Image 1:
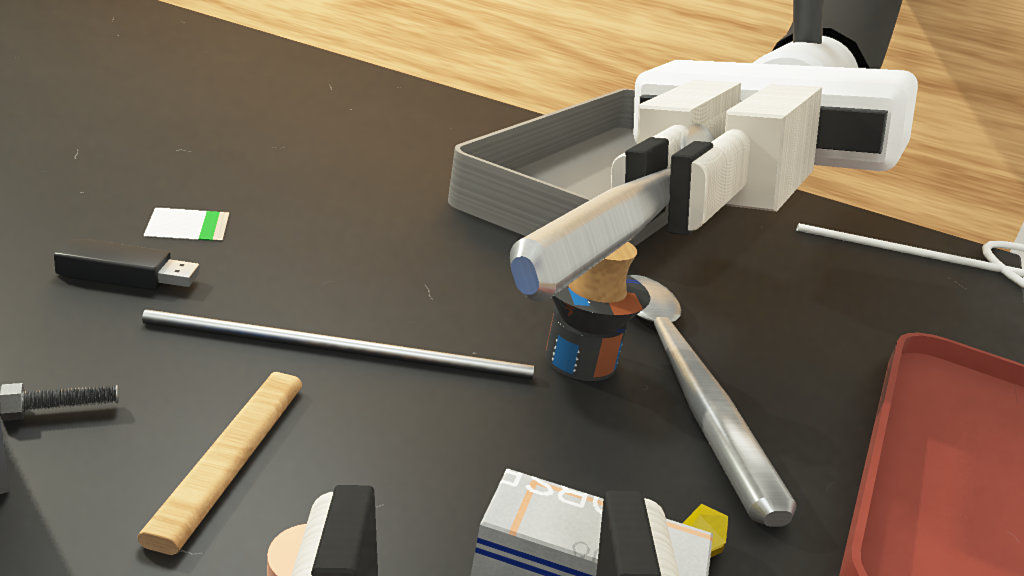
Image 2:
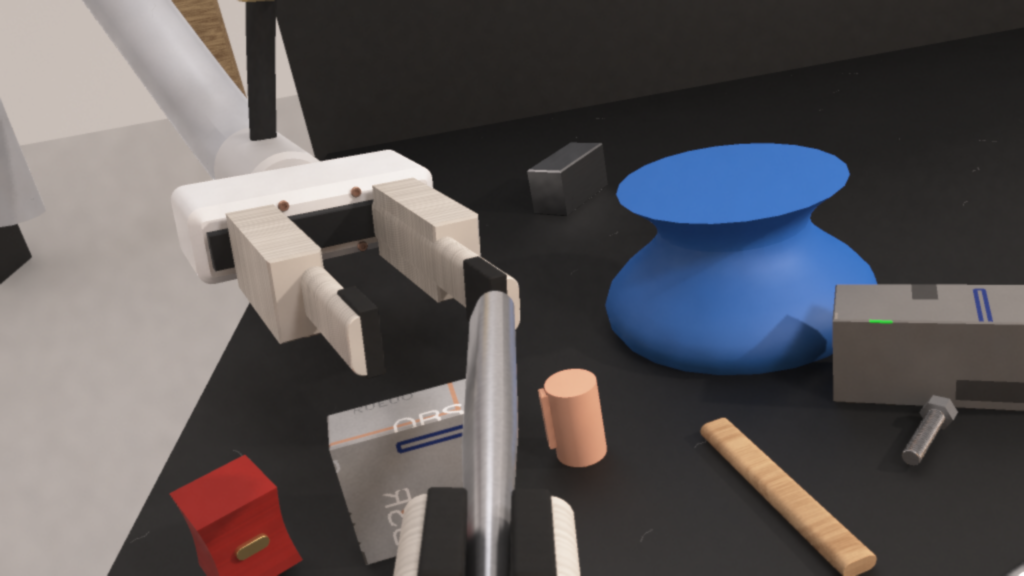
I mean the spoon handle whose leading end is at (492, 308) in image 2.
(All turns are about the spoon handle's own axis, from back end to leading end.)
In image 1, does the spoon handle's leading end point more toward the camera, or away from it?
toward
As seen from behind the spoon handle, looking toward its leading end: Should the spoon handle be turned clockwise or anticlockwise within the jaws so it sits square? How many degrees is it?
anticlockwise, 20 degrees
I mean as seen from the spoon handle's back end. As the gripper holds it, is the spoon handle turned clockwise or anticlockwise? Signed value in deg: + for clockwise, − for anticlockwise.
20
